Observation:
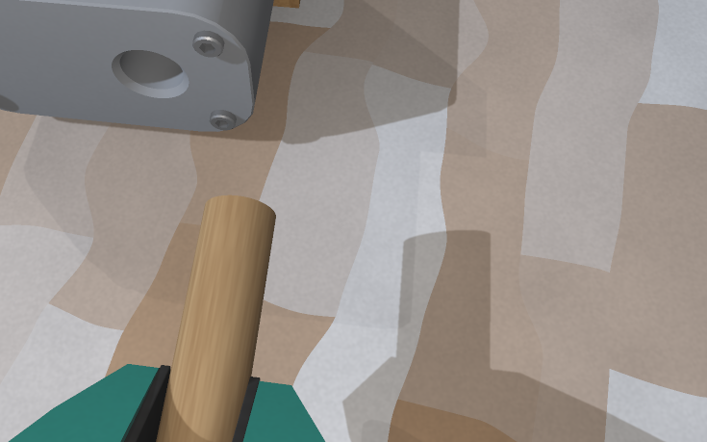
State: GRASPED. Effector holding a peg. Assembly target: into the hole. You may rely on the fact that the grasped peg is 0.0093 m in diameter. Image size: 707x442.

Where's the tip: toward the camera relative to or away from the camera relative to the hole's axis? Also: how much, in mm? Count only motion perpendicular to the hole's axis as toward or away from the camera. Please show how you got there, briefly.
Tip at (240, 212), hole at (150, 75)
Gap along the axis ≈ 24.5 mm
Pushed straight in, it lands at (267, 60)
Its miss has a component of 43.0 px toward the camera
Scale that way ≈ 3.97 px/mm
Offset = 43.0 / 3.97 = 10.8 mm
Answer: toward, 10.8 mm
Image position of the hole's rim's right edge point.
(182, 83)
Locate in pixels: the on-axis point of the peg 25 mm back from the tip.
(204, 409)
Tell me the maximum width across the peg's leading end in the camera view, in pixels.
72 px
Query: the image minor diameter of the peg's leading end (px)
30 px
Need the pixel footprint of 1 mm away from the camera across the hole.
3.7
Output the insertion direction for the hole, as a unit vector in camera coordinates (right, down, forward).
[0.14, -0.89, 0.44]
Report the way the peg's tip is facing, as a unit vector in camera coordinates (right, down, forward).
[0.14, -0.89, 0.44]
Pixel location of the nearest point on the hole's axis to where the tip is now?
(112, 217)
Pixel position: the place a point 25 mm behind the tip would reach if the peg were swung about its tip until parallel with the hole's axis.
(204, 409)
